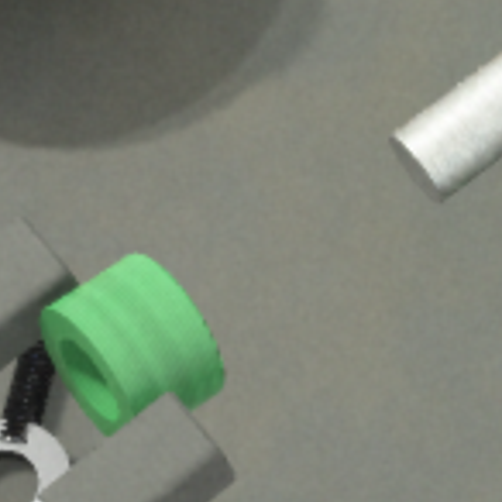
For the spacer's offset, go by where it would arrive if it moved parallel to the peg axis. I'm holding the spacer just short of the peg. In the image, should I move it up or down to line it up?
down
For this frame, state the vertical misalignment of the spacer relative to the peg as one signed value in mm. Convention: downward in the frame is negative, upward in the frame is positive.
+2.2 mm
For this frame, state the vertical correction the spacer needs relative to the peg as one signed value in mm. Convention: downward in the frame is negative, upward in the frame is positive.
-2.2 mm
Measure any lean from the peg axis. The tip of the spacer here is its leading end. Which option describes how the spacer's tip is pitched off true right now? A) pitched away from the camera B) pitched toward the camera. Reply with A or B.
A
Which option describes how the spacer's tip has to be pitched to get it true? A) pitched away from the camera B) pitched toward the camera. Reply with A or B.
B
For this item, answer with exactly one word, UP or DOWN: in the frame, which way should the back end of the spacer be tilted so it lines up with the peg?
DOWN
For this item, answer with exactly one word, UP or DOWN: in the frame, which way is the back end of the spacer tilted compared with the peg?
UP
